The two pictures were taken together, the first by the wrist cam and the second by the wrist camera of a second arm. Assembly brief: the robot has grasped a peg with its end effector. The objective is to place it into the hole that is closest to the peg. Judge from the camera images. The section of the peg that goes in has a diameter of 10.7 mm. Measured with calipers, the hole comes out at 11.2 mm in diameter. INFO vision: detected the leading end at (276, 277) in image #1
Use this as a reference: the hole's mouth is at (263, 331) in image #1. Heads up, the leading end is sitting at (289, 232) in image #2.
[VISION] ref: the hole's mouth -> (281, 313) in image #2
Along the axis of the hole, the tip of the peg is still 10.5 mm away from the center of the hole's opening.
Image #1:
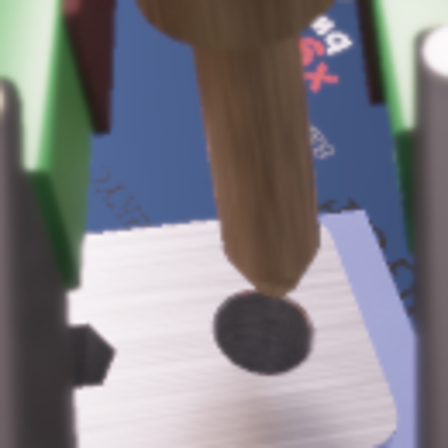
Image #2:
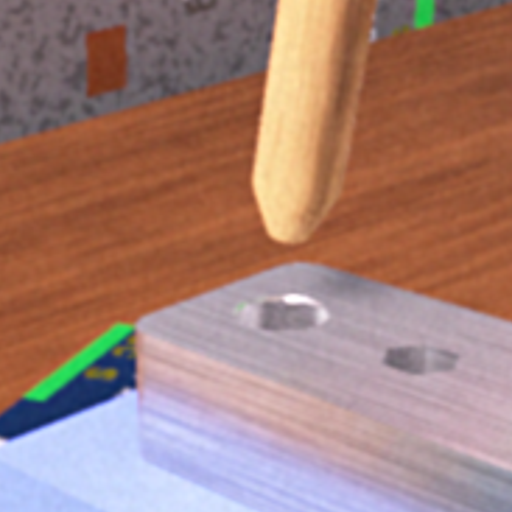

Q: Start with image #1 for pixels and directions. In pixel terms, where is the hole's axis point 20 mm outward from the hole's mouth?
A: (287, 214)

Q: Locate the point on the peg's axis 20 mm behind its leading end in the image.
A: (260, 154)

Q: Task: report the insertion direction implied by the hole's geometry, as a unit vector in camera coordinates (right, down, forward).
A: [-0.10, 0.80, 0.59]

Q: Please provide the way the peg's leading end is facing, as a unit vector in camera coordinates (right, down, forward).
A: [0.12, 0.80, 0.59]

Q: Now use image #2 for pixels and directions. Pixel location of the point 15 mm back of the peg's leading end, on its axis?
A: (307, 120)

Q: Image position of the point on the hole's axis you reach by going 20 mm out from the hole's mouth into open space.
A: (285, 157)

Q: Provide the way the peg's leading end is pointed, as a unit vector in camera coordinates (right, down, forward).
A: [-0.03, 0.77, 0.64]

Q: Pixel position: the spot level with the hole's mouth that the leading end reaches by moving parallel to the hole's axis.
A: (287, 311)

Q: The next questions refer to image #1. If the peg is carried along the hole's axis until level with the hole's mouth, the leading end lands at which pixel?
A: (264, 337)

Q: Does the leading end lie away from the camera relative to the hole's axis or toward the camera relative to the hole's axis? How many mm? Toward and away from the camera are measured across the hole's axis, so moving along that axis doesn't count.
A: toward, 1 mm

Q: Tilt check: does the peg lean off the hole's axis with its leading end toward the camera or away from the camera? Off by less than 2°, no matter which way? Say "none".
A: away

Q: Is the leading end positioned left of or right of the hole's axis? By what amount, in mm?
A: 0 mm

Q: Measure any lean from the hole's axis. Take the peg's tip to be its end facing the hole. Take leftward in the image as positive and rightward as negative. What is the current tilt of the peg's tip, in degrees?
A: -12°

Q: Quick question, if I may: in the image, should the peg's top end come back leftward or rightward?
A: It should come back 12° rightward.
